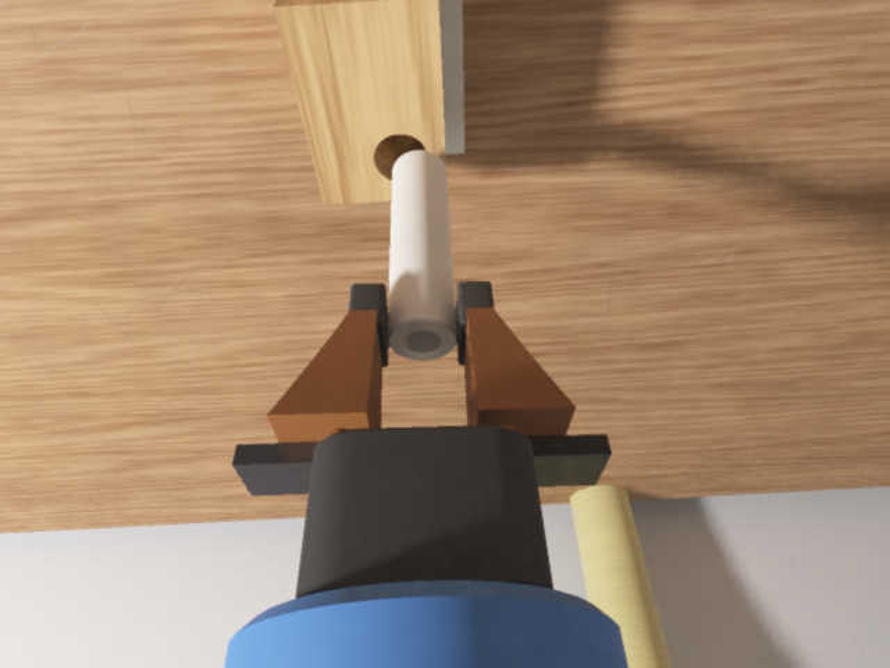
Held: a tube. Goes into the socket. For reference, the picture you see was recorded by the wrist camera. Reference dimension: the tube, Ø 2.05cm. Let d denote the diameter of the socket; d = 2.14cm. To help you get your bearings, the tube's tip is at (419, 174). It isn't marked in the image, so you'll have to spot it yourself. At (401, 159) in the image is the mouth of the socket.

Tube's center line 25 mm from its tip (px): (420, 218)
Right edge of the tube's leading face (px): (446, 174)
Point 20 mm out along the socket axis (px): (400, 190)
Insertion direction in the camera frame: [-0.04, -0.77, 0.64]
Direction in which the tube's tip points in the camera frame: [-0.04, -0.79, 0.61]
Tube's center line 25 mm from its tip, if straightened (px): (420, 216)
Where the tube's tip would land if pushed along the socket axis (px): (419, 158)
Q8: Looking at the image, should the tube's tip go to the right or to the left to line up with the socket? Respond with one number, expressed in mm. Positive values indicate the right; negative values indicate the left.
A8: -7.2
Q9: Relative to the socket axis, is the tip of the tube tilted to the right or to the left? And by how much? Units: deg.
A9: 0 degrees
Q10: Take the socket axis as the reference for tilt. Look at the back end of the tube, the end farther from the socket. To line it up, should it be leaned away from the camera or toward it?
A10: Toward it
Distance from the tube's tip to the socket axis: 7.2 mm
